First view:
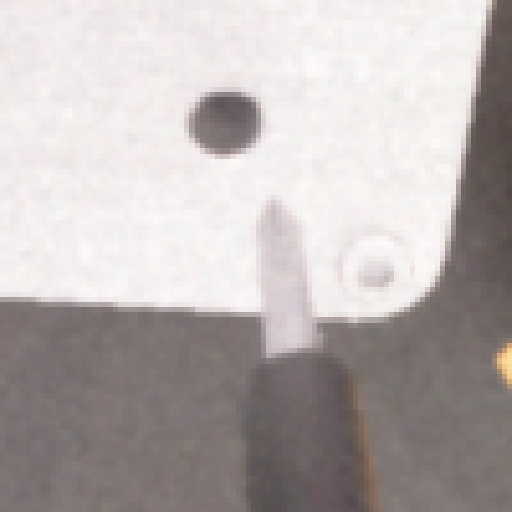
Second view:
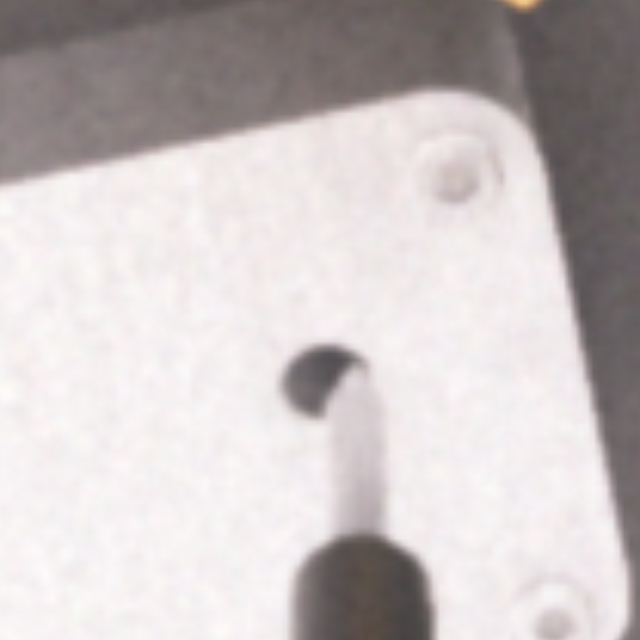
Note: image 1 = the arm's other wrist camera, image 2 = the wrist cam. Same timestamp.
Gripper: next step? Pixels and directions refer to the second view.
Shift the gripped tool 2 mm left and 4 mm farther from the camera. Then push it straight in.
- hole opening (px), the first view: (225, 127)
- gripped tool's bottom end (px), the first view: (273, 196)
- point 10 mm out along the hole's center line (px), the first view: (230, 191)
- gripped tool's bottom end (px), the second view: (355, 369)
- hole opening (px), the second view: (328, 386)
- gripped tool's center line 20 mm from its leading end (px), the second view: (359, 525)
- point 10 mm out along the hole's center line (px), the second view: (331, 458)
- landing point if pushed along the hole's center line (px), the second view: (353, 329)
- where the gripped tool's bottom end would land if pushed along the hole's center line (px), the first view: (269, 159)
